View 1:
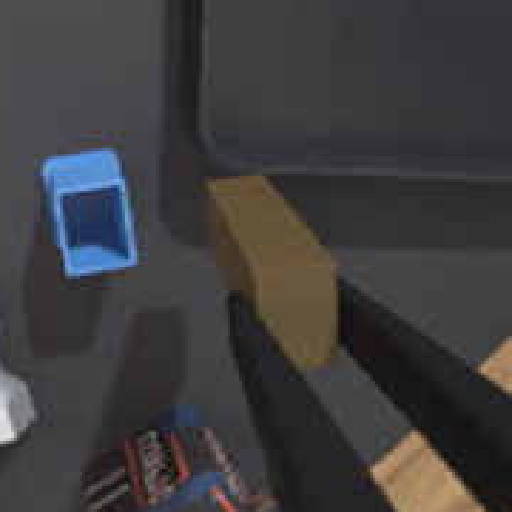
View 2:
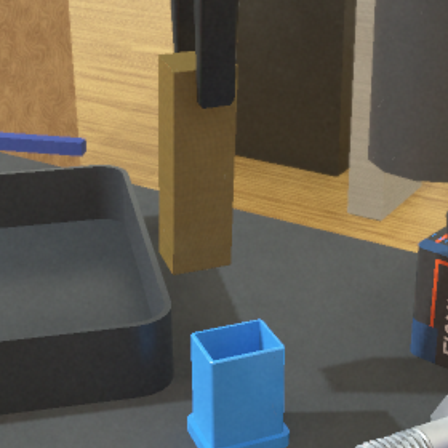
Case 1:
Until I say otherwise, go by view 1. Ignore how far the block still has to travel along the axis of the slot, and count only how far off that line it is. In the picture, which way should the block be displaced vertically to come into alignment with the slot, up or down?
Down
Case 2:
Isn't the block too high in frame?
Yes
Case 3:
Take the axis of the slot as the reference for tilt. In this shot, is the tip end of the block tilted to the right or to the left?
It's tilted to the right.
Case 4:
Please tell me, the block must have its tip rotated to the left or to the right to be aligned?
To the left.
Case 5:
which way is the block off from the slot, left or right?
right
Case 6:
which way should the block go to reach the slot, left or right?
left
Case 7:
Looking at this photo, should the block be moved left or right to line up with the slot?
It should be moved left.
